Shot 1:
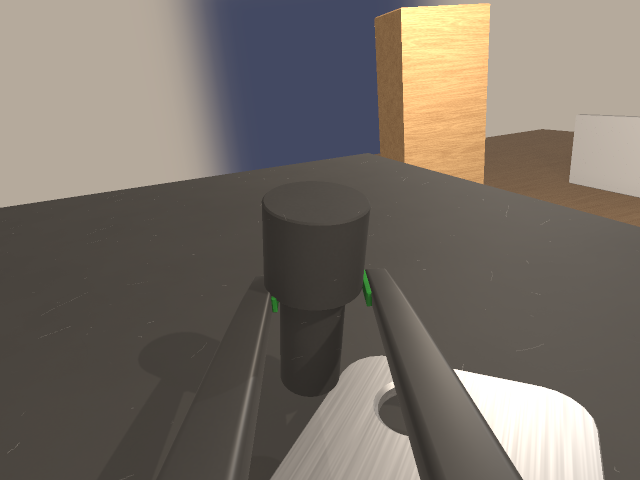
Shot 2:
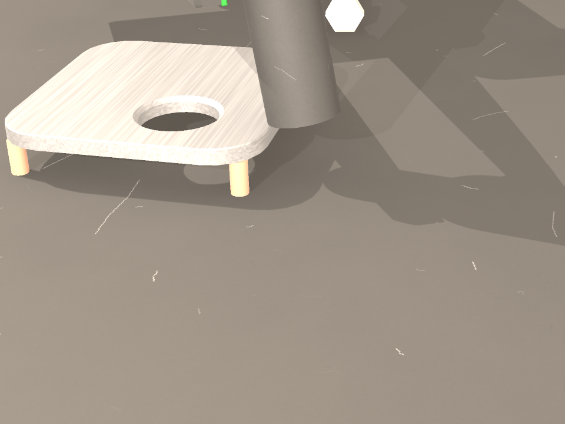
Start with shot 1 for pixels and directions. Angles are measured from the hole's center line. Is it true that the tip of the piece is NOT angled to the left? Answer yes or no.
no
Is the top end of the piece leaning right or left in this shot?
Right.
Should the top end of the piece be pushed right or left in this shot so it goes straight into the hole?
Left.
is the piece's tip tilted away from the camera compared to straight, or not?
yes
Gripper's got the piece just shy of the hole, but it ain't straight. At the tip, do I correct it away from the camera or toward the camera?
Toward
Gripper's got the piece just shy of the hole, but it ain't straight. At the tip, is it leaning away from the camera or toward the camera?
Away
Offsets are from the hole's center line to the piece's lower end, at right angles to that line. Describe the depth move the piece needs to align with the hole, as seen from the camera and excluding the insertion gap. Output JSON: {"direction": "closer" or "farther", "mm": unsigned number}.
{"direction": "closer", "mm": 15.3}
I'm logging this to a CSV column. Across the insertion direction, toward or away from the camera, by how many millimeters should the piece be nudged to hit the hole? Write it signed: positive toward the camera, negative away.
15.3
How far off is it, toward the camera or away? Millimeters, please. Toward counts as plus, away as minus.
-15.3 mm
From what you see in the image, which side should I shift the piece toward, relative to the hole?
The right
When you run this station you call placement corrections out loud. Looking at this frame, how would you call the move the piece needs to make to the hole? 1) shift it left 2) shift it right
2
